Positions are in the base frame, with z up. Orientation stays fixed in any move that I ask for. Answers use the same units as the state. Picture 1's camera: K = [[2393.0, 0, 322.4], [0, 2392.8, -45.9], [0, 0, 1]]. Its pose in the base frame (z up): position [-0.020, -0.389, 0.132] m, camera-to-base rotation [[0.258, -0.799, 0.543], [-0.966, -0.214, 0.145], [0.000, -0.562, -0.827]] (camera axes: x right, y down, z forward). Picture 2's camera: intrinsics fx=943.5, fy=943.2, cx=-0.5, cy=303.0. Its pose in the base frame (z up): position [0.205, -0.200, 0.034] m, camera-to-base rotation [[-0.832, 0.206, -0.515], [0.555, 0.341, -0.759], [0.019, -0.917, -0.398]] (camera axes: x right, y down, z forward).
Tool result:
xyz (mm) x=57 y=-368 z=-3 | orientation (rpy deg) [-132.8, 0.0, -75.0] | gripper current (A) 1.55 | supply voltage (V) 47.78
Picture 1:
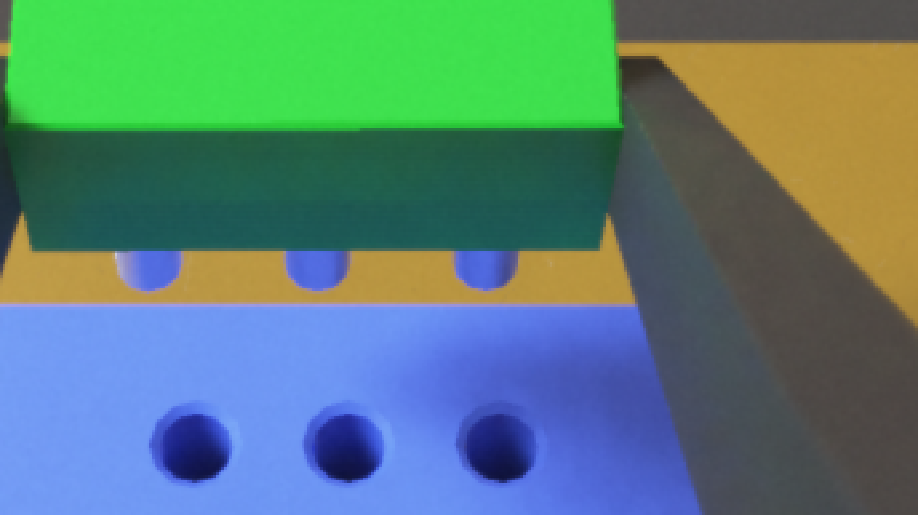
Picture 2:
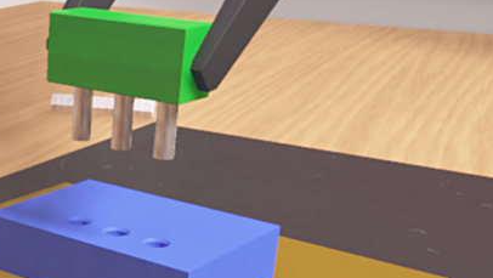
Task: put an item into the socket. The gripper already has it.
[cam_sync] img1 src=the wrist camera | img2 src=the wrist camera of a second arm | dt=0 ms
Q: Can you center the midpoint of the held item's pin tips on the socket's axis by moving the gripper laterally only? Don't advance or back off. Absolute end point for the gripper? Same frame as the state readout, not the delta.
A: x=53 y=-371 z=-3

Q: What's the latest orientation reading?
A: [-132.8, 0.0, -75.0]

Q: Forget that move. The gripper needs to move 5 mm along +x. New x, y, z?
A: x=62 y=-368 z=-3
